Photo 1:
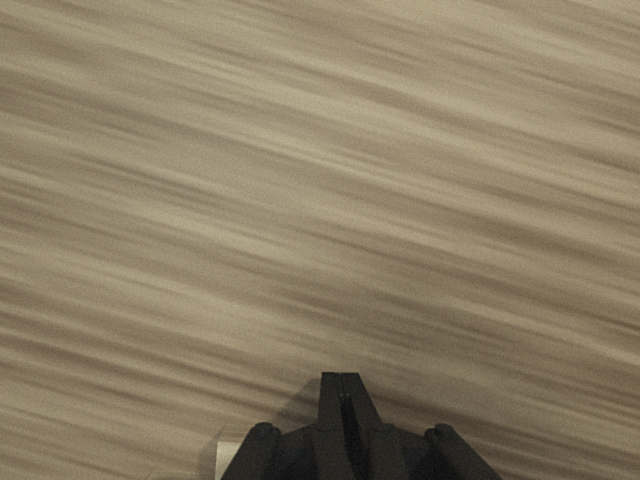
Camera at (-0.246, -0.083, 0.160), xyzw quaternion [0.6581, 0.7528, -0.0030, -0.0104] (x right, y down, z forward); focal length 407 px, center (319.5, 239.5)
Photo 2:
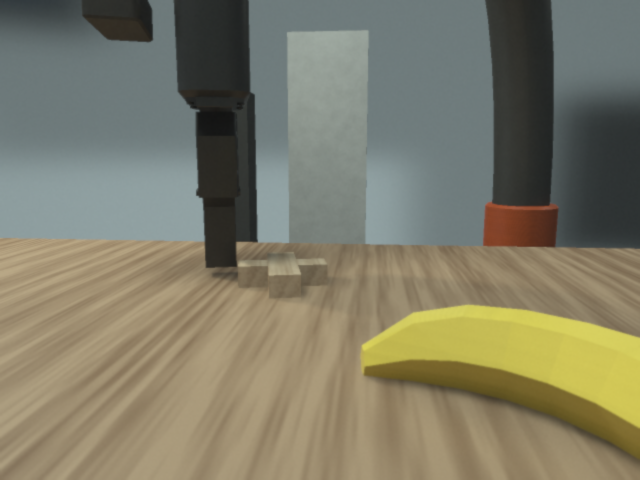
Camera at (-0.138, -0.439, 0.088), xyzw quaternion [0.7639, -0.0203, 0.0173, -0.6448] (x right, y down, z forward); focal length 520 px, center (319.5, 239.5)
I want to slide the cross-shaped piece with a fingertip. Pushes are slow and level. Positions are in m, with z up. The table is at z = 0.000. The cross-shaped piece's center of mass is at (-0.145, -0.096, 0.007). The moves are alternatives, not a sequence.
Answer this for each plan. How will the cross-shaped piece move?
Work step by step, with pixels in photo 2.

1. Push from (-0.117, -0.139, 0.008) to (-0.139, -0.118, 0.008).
Center of mass: (282, 272)
Path: (328, 287) to (290, 279)
Looking along the push, its line passes 0.012 m left of the center of mass.
Pushing on the left turns it clockwise.
Answer: It slides, and turns clockwise by about 25° (seen from above).

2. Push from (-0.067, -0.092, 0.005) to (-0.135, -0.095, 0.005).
Center of mass: (282, 272)
Path: (395, 272) to (297, 275)
Looking along the push, its line passes 0.001 m right of the center of mass.
That leaves almost no lever to turn it.
Answer: It slides along with almost no turn.

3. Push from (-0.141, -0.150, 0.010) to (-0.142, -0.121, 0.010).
Center of mass: (282, 272)
Path: (288, 289) to (286, 277)
Looking along the push, its line passes 0.001 m right of the center of mass.
That leaves almost no lever to turn it.
Answer: It slides along with almost no turn.
